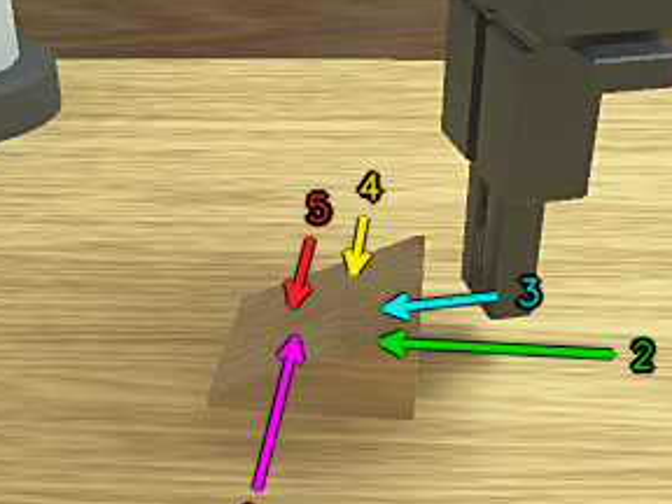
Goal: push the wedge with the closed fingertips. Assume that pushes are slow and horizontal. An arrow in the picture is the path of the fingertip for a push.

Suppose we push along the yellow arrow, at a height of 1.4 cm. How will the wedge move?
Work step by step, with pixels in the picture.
The push goes from (363, 219) to (353, 272).
In the picture, it goes mostly down.
The center of mass is at (346, 332). Projected to the push's height, it's at (346, 312).
The push's line passes through the center of mass.
Pushing down, through the center of mass, slides it with almost no turn.
Answer: It slides along with almost no turn.
